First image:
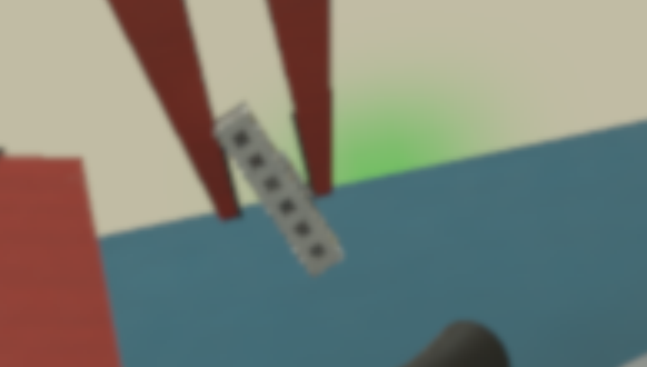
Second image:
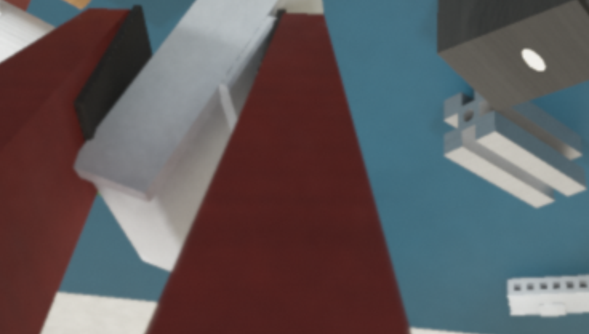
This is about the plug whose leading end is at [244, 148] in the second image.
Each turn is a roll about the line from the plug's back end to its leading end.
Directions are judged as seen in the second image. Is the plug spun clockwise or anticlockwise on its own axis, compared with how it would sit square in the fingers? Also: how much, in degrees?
clockwise, 20°
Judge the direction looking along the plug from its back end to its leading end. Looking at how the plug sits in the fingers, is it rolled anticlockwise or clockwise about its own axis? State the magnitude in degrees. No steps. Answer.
clockwise, 20°
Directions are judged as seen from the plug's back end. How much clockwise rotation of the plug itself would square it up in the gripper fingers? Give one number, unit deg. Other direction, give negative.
-20
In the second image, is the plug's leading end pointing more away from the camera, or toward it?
away
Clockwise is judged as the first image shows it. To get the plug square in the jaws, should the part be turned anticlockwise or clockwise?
clockwise
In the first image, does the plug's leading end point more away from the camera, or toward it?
toward
